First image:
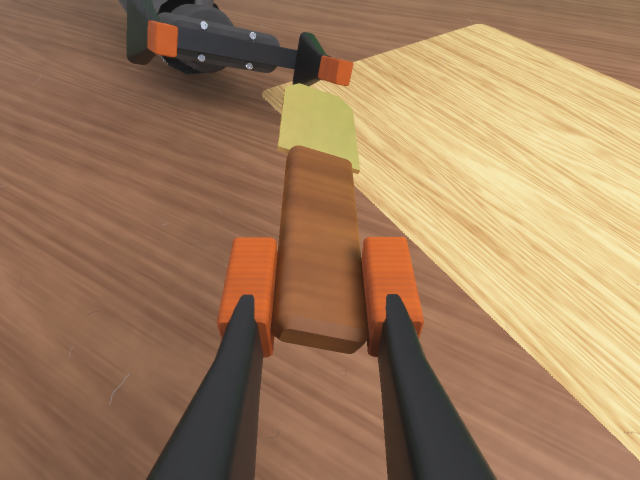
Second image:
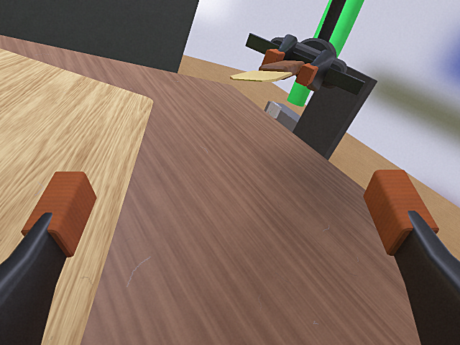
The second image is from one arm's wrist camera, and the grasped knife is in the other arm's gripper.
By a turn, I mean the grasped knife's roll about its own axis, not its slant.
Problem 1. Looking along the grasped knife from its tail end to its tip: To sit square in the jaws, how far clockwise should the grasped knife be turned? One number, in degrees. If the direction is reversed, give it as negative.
-20

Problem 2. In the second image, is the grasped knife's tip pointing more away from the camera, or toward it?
toward

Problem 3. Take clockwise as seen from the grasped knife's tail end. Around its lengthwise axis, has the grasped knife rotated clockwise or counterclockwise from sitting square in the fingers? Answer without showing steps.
clockwise
